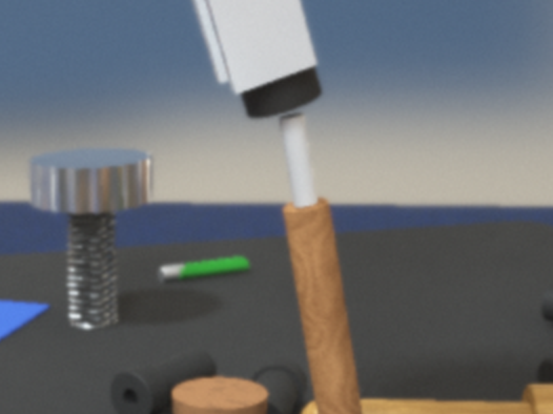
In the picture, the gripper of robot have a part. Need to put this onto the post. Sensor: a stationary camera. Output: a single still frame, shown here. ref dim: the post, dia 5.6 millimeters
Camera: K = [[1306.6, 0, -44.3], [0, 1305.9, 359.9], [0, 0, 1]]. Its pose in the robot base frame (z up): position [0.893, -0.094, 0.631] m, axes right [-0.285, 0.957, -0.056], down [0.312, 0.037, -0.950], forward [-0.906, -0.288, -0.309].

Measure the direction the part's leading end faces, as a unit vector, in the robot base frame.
[-0.09, 0.28, -0.96]
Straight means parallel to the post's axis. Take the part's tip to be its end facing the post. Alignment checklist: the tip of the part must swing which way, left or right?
left
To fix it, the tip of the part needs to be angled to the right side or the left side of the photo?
It needs to be angled to the left side.
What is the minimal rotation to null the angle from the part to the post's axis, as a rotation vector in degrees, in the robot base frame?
[-7, -1, 0]
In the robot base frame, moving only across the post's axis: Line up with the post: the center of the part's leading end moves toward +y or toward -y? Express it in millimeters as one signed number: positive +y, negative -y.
1.0
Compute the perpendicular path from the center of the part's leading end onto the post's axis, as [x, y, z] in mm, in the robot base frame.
[0.5, 1.0, 0.2]
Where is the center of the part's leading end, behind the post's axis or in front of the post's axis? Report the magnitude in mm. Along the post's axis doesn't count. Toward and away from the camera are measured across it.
Hard to tell from this view: somewhere between 3.0 mm in front and 8.0 mm behind. A closer look or another angle would help.
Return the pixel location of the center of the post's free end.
(291,115)
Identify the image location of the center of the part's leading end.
(284,105)
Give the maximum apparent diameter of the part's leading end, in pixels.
79 px
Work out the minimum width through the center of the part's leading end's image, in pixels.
15 px
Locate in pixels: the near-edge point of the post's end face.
(291,118)
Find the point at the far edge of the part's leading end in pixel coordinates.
(283,97)
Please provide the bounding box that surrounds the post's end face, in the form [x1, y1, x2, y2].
[278, 112, 303, 119]
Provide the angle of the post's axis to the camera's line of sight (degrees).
79 deg
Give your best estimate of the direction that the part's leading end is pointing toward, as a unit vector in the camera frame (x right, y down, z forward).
[0.35, 0.89, 0.29]
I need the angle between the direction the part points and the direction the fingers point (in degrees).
0 deg
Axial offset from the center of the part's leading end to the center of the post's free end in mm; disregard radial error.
2.6 mm
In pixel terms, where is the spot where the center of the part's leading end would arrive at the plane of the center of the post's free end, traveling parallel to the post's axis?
(286,116)
